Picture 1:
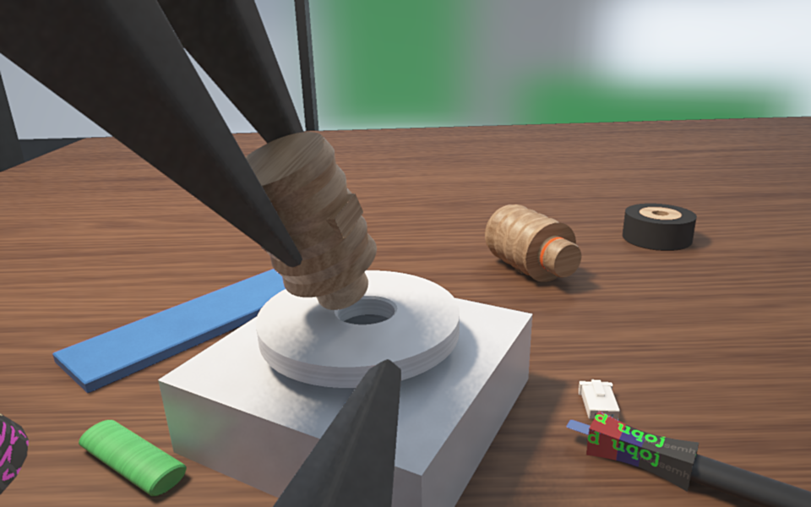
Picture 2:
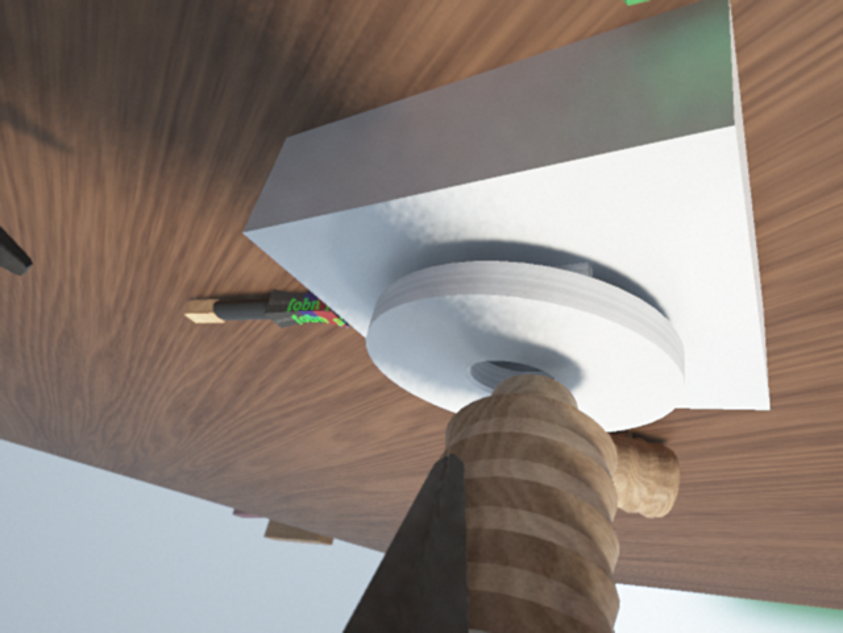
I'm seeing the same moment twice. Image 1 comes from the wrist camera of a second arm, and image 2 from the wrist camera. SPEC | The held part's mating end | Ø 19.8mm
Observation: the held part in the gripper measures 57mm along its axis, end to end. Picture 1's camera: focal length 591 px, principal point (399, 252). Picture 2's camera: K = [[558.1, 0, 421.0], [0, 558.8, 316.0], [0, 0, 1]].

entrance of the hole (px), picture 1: (366, 309)
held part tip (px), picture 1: (344, 292)
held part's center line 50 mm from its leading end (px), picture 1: (285, 176)
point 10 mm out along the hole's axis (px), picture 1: (364, 284)
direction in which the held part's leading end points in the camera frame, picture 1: [0.32, 0.77, 0.55]
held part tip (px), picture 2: (533, 404)
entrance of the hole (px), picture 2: (511, 381)
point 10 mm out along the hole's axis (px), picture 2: (505, 420)
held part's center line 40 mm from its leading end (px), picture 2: (512, 574)
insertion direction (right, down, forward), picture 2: [0.22, -0.86, 0.46]
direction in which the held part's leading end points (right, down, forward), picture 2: [0.24, -0.62, 0.75]
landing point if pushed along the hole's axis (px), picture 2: (537, 377)
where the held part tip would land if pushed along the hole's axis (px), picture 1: (345, 308)
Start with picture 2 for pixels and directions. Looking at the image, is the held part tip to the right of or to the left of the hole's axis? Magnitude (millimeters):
right, 5.7 mm
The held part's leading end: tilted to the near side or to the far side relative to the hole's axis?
far side
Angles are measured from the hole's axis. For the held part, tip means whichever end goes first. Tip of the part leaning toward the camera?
No
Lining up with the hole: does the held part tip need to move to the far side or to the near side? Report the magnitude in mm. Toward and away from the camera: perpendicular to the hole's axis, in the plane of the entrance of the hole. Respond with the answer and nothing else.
far side, 5.2 mm
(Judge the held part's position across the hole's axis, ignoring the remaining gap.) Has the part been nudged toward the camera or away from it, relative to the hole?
Toward it
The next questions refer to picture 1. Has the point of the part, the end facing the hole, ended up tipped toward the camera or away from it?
Away from it
